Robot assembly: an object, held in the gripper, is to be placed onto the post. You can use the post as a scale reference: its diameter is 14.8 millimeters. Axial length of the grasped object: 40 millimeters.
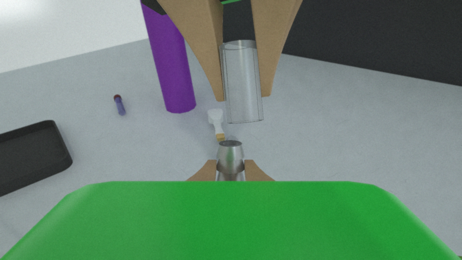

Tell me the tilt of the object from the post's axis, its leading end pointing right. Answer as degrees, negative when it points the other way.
+5.9

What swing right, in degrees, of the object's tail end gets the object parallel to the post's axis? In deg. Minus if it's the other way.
+5.9

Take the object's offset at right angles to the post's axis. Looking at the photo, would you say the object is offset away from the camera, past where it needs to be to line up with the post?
Yes

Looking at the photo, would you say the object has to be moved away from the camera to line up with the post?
No

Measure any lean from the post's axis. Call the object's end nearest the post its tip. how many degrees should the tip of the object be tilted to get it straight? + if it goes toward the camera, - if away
-8.7°

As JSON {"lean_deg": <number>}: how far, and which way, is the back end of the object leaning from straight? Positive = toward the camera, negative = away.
{"lean_deg": -8.7}

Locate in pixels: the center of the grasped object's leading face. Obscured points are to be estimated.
(245, 121)

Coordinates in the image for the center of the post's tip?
(230, 143)

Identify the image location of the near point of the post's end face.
(230, 146)

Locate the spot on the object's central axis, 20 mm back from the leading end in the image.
(241, 84)

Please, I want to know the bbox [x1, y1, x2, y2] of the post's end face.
[218, 140, 241, 146]

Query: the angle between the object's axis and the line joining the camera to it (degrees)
86.7

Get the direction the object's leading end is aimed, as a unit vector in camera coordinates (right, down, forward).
[0.10, 0.99, 0.09]

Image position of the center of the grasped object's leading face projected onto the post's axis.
(230, 126)

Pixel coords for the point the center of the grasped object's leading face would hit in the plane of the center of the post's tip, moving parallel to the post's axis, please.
(245, 136)
